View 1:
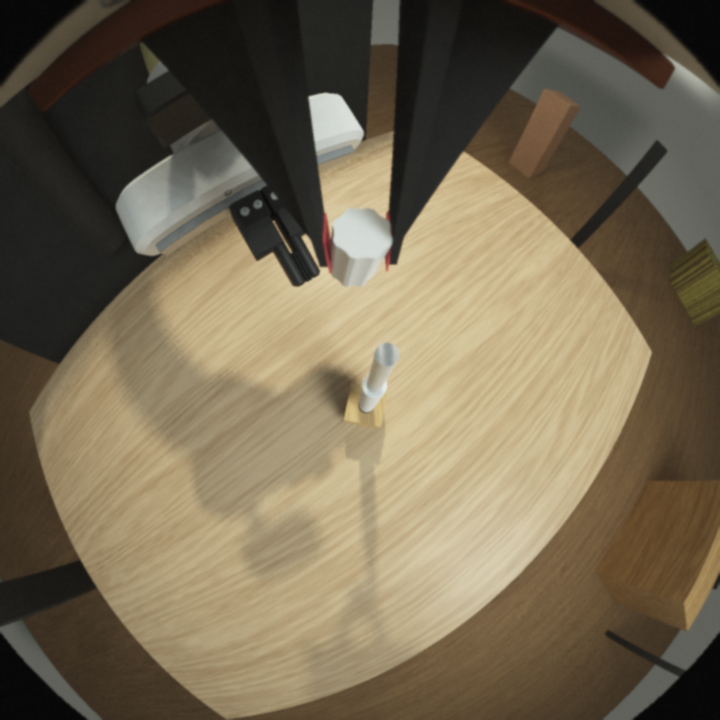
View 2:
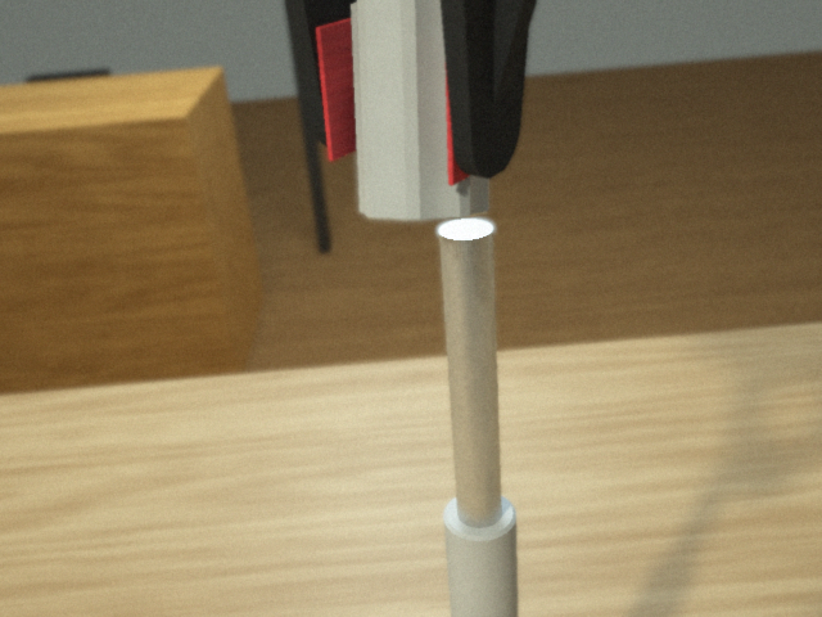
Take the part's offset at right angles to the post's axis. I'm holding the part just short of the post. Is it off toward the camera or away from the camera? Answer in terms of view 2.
It's off toward the camera.

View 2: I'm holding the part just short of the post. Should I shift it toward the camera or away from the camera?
I should shift it away from the camera.

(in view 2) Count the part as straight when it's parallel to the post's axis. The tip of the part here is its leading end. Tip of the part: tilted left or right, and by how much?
Left by 2.5°

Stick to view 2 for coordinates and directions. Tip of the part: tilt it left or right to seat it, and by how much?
Right by 2.5°

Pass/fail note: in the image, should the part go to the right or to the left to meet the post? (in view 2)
To the right

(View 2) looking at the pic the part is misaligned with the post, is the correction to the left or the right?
to the right

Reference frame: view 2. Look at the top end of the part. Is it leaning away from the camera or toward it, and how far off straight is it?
Away from the camera, 14.1 degrees
